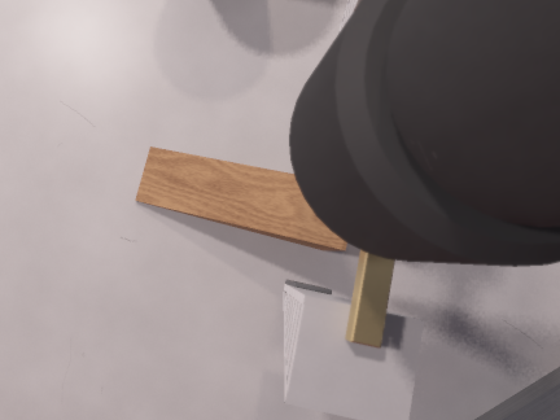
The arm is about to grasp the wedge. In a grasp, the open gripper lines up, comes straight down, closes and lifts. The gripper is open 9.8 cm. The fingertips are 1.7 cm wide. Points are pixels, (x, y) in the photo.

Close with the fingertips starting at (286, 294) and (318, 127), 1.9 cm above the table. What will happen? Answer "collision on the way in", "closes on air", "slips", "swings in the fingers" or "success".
success
